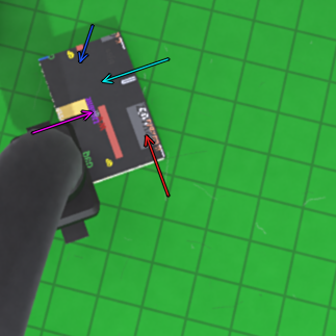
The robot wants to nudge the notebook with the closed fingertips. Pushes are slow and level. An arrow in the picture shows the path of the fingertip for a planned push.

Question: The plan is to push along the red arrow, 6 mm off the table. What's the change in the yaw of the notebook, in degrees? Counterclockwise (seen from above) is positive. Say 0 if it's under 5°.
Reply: 9

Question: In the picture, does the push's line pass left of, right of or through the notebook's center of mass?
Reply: Right of it

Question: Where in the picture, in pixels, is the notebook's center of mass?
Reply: (101, 108)

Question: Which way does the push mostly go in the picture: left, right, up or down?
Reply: up
